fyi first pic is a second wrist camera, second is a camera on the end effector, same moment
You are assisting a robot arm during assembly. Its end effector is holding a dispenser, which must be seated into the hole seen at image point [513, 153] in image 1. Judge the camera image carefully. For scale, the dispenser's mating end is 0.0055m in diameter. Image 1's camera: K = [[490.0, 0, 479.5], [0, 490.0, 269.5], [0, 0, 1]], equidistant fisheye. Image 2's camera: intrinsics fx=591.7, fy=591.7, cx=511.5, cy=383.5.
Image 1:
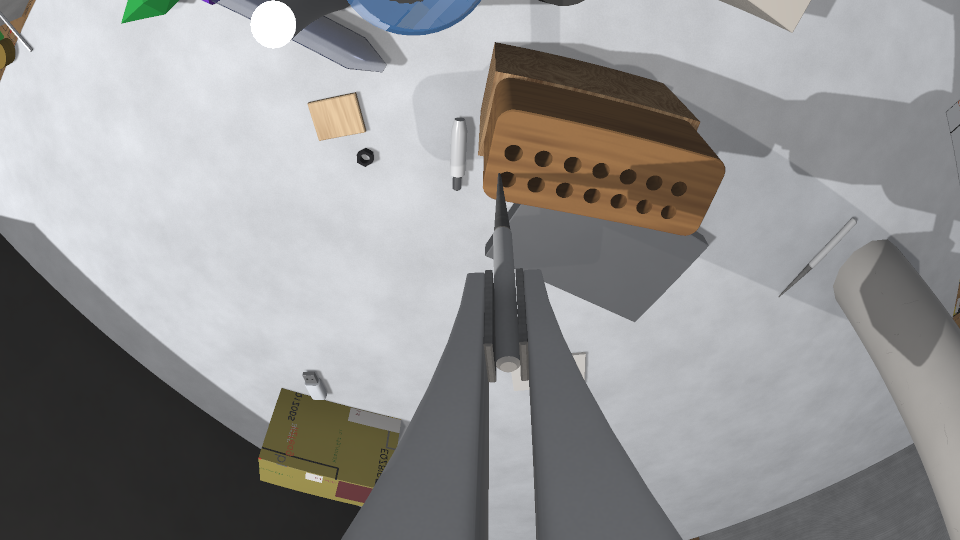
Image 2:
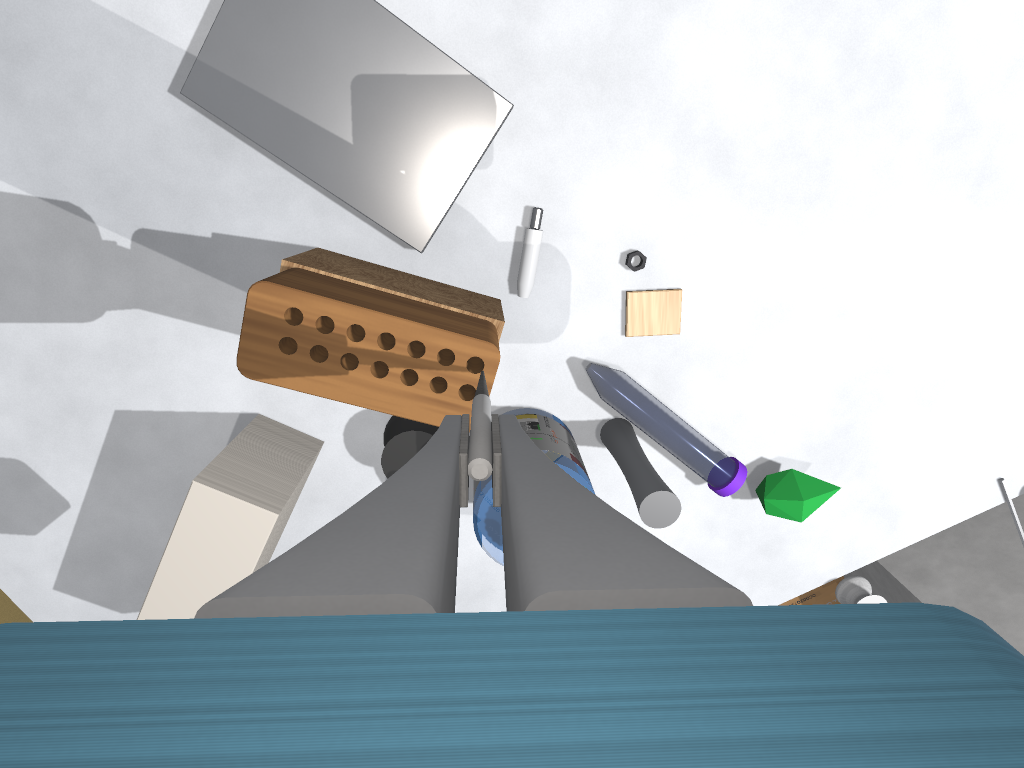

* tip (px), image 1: (499,174)
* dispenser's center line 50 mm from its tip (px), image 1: (503,256)
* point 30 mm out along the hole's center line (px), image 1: (517,193)
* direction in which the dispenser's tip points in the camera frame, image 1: [0.01, -0.65, 0.76]
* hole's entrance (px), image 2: (467,392)
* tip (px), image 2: (482,371)
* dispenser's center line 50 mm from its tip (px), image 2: (481,413)
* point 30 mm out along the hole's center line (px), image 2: (465,420)
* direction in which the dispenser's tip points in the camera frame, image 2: [-0.04, -0.28, 0.96]
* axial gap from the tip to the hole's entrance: 0 mm
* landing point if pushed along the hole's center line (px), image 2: (482,371)
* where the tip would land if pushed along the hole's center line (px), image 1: (499,174)
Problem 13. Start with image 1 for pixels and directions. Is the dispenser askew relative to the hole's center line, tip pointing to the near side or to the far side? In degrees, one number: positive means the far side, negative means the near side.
-1.6
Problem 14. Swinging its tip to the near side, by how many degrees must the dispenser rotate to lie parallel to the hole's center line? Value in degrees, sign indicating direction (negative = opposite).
-1.6
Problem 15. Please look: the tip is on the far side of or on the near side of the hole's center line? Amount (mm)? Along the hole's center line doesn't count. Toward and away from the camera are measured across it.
far side, 9 mm
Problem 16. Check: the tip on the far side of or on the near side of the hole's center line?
far side
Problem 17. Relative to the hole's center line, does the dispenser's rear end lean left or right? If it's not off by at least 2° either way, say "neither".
neither
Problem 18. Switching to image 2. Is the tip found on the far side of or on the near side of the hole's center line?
near side
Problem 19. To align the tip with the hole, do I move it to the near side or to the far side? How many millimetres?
far side, 9 mm
